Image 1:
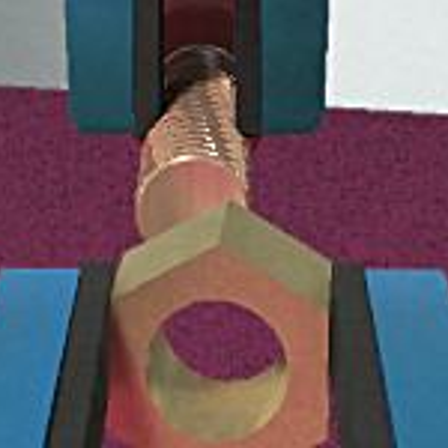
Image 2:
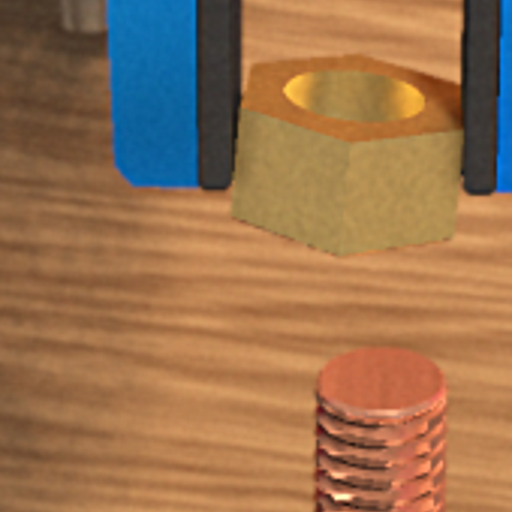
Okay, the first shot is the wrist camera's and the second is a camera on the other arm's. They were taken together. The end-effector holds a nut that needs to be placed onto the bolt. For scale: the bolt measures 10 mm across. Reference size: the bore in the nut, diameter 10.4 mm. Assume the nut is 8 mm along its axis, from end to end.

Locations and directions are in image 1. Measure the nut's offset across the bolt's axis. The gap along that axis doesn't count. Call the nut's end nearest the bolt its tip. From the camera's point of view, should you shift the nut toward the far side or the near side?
The near side

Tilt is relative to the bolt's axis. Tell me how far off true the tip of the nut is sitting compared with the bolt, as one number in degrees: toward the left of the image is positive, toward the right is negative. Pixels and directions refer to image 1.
-5°

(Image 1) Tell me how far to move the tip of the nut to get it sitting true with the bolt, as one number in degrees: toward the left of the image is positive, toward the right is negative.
5°

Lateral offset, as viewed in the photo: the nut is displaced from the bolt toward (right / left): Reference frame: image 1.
Right
